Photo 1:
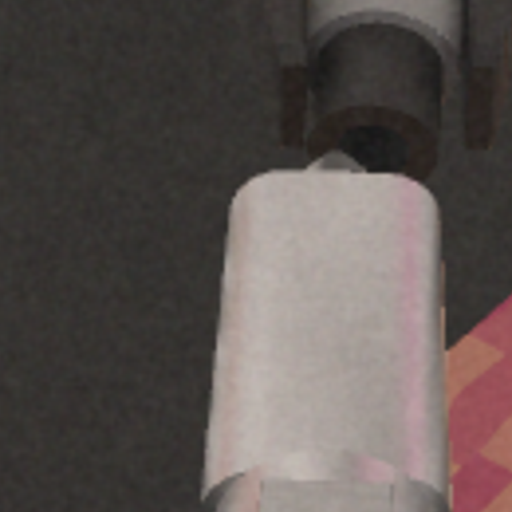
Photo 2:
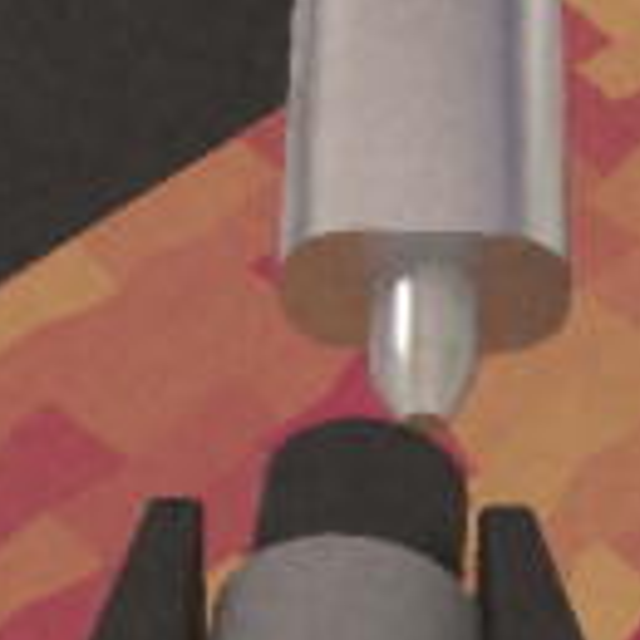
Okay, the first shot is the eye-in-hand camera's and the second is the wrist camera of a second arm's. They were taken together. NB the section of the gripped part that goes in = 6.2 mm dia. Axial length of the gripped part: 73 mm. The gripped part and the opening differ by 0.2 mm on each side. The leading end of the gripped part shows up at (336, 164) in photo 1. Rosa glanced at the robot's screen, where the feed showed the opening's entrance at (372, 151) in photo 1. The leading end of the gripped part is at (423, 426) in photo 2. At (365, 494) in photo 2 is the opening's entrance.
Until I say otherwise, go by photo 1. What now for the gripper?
Tilt the gripped part's back end 3° left and 13° to the far side, pivoting on its leading end. Move the gripped part 3.0 mm right and 1.9 mm to the far side. Then slide it straight in.
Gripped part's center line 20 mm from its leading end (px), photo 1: (332, 311)
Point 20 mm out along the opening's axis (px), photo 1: (355, 330)
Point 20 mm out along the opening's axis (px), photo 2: (391, 266)
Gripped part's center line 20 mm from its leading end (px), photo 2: (425, 156)
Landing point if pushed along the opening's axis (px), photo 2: (418, 472)
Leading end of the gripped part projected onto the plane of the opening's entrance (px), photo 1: (339, 133)
